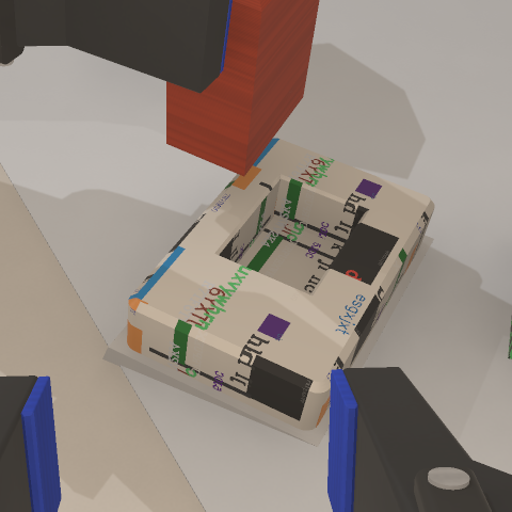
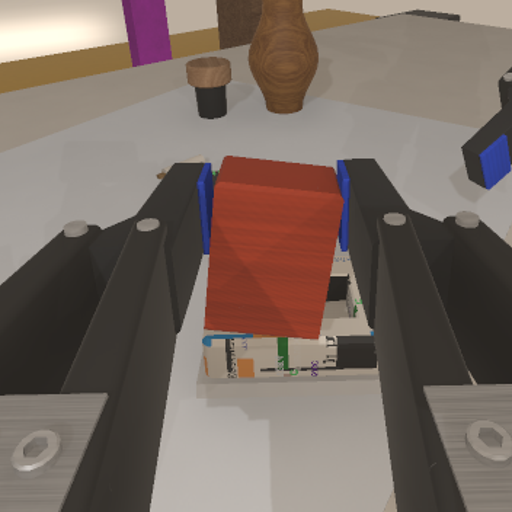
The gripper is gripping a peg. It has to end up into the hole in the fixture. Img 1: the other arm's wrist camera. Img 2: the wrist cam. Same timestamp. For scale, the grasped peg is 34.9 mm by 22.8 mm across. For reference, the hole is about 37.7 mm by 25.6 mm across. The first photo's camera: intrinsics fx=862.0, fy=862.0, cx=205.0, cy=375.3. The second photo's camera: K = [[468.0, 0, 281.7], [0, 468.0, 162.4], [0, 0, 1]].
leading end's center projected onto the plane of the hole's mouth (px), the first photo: [230, 166]
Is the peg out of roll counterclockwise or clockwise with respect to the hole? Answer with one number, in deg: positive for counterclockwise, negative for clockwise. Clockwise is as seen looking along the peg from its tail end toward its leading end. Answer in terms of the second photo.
0
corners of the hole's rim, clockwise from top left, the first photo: [281, 176], [365, 210], [310, 292], [218, 252]
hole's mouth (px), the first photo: [295, 230]
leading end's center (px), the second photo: [262, 312]
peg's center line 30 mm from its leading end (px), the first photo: [245, 24]
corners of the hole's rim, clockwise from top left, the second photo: [256, 276], [347, 274], [356, 316], [253, 318]
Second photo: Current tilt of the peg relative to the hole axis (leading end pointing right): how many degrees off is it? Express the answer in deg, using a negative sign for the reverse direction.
-8
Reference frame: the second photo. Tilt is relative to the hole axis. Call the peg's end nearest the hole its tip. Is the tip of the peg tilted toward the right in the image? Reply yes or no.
no
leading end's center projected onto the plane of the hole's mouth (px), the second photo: [264, 346]
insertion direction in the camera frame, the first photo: [-0.09, 0.64, 0.77]
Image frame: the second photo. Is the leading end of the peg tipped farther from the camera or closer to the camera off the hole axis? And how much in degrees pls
closer, 1°
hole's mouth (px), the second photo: [303, 295]
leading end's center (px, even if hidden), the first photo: [236, 123]
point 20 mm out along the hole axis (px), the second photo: [302, 251]
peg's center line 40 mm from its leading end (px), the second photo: [276, 202]
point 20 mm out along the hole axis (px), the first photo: [309, 167]
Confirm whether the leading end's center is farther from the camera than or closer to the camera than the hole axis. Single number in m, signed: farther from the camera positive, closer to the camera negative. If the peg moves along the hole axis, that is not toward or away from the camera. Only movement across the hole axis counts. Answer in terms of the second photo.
-0.027
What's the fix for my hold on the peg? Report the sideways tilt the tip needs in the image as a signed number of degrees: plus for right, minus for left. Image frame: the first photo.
-2°
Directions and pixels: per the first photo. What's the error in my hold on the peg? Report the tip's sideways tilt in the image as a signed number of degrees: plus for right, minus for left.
2°
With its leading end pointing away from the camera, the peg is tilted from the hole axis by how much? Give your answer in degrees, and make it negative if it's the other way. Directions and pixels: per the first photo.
8
